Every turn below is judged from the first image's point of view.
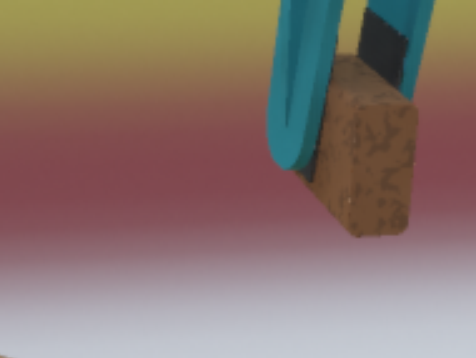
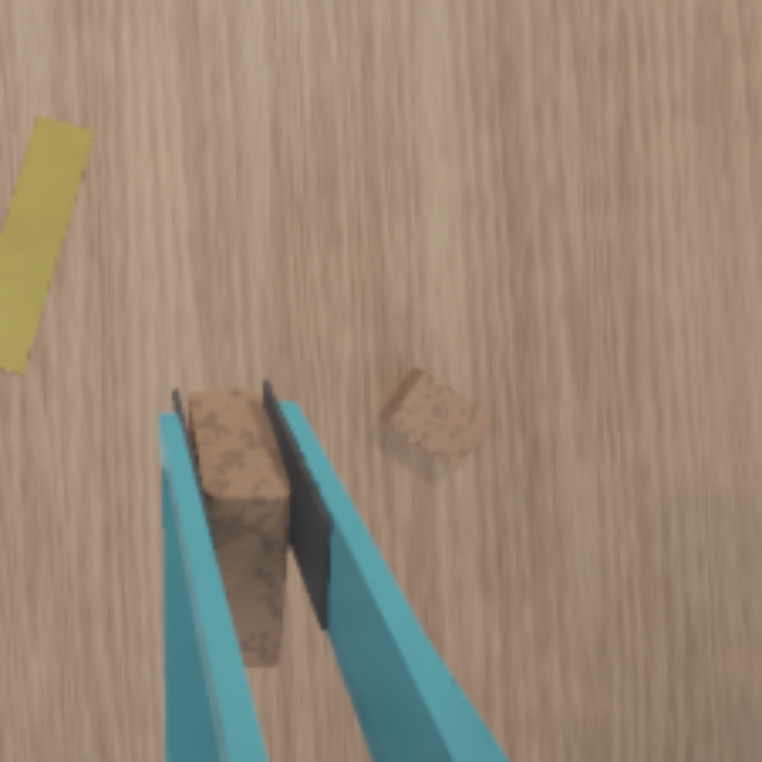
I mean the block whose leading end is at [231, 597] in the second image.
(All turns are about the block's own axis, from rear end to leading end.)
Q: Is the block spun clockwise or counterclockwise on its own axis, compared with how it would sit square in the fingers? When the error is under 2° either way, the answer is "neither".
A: counterclockwise

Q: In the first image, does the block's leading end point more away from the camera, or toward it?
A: toward
